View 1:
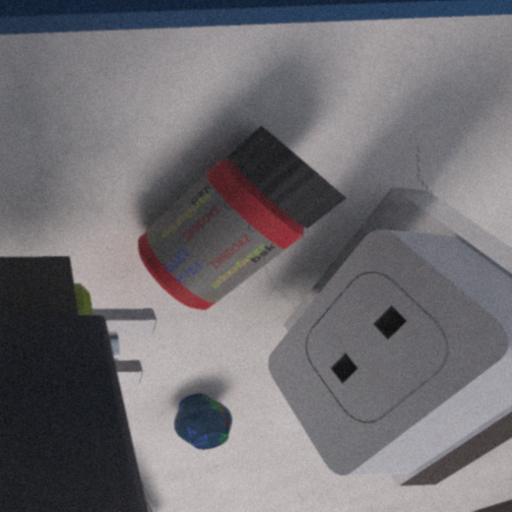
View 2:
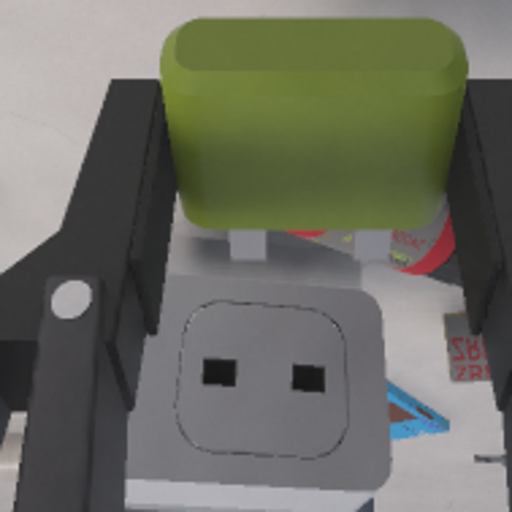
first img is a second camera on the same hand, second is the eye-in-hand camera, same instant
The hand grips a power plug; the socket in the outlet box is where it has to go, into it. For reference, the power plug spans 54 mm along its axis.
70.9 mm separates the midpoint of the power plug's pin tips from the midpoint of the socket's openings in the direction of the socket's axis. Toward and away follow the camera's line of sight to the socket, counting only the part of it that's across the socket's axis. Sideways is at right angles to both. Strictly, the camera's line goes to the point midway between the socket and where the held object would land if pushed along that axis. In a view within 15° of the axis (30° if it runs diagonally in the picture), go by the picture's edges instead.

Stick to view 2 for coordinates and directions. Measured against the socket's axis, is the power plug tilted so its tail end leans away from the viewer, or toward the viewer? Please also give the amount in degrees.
1° away
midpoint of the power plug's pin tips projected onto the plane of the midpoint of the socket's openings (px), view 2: x=254, y=379
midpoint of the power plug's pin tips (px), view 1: x=146, y=348
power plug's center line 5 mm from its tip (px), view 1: x=128, y=348

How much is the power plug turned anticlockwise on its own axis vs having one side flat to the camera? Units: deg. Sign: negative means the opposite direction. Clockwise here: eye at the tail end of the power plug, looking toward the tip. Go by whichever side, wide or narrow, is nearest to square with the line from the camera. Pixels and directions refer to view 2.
2
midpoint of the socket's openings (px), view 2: x=264, y=375
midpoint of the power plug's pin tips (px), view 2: x=309, y=251
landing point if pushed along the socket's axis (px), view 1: x=363, y=354

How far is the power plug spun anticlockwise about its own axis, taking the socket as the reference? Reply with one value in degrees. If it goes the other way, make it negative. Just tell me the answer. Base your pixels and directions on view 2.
0

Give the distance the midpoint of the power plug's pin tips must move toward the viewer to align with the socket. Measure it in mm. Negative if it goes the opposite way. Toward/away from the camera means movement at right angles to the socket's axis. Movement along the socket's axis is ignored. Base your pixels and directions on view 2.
-2

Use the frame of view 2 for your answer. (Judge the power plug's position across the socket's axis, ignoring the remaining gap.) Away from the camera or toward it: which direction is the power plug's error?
Toward the camera.
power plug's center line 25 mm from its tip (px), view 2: x=311, y=167

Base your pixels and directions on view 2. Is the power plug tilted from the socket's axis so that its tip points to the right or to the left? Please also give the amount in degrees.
12° right

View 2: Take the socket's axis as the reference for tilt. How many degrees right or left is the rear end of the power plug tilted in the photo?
12° left.
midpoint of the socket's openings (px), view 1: x=365, y=346
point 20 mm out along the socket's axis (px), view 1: x=308, y=344

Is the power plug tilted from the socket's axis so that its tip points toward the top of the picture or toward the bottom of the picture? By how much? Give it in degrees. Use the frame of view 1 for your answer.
2° up

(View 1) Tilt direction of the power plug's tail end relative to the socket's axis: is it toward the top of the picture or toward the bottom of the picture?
down
